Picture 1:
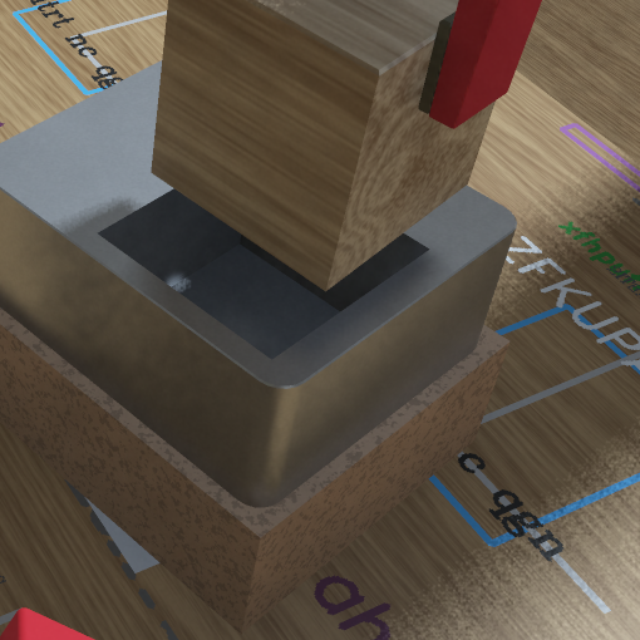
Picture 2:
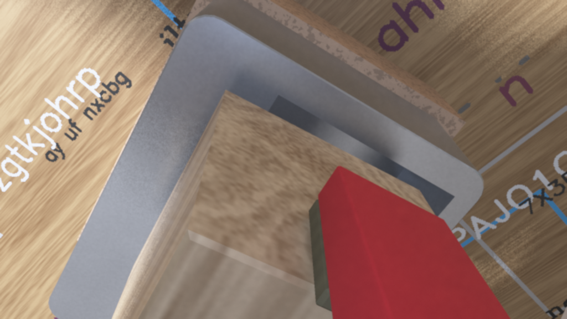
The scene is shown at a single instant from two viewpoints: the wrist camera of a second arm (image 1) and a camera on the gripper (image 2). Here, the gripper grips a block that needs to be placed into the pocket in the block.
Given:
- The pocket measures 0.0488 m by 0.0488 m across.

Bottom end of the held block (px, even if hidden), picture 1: (308, 180)
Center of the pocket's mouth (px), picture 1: (262, 241)
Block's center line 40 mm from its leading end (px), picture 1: (344, 16)
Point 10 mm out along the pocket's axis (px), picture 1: (268, 203)
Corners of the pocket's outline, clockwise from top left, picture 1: (97, 233), (254, 141), (429, 249), (271, 359)
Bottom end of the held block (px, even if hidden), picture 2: (273, 227)
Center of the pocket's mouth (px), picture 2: (313, 225)
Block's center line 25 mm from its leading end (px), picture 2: (275, 304)
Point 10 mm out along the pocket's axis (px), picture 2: (315, 250)
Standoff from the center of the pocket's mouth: 10.5 mm
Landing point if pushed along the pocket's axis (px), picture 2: (274, 203)
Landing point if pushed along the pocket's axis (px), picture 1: (301, 219)
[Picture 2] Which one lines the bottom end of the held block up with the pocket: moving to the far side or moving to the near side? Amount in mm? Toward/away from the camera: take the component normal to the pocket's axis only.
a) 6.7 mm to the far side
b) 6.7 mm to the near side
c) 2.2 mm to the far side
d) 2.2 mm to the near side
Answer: a
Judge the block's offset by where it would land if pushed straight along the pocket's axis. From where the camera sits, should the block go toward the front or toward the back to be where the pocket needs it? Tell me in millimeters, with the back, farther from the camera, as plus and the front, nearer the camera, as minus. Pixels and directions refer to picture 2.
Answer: +6.7 mm
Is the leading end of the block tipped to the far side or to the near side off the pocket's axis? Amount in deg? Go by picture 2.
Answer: Far side, 1.3°
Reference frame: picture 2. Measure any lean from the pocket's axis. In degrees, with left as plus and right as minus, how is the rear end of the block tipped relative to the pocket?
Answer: -2.6°
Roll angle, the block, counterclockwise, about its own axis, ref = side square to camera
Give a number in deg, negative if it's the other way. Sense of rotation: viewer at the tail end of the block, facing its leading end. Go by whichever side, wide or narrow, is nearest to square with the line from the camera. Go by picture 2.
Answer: -30.3
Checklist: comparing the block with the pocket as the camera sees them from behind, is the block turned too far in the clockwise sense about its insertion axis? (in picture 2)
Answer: No
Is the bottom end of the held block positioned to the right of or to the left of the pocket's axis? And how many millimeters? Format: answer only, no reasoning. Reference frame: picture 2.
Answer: Left, 9.3 mm
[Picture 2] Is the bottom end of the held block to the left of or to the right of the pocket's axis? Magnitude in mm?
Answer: Left, 9.3 mm
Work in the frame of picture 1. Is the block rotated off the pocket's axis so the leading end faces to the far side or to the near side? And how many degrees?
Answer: Far side, 2.6°
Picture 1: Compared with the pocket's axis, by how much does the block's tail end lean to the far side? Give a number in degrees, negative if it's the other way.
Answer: -2.6
